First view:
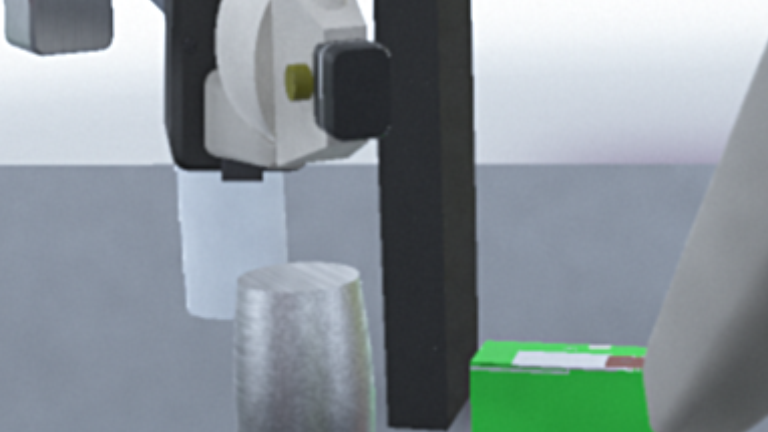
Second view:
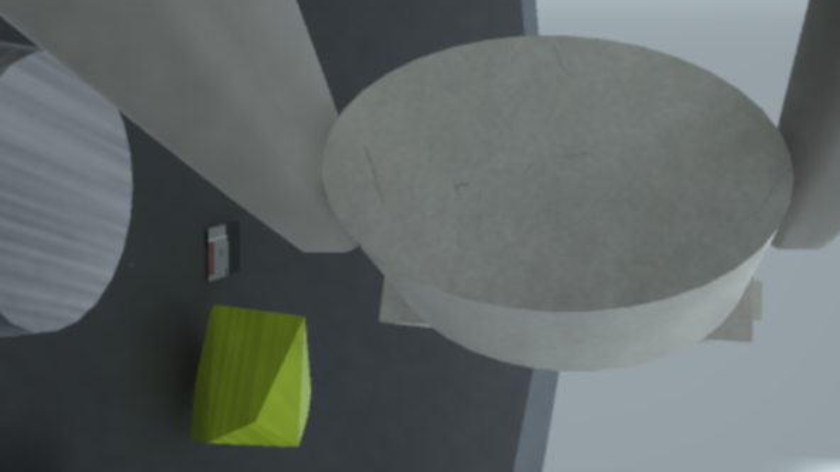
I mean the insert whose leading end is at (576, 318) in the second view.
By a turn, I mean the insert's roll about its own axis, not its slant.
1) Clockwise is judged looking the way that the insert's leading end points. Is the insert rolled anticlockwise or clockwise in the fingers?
clockwise
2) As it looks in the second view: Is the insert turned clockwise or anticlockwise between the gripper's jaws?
clockwise
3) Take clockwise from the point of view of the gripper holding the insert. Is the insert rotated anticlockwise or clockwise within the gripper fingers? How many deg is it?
3° clockwise
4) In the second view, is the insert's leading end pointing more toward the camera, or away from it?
away
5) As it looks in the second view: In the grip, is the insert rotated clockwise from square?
yes
